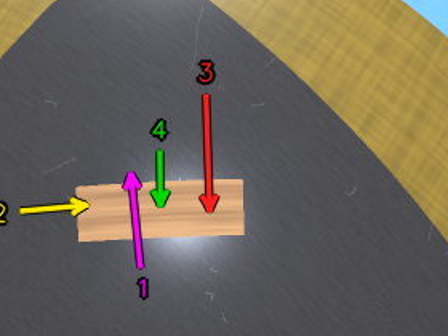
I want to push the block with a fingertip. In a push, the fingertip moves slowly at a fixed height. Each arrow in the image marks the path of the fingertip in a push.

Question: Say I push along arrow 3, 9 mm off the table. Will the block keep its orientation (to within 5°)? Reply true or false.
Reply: false

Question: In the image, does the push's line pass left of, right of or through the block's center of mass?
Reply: Right of it

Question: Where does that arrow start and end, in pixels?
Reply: From (205, 95) to (209, 209)
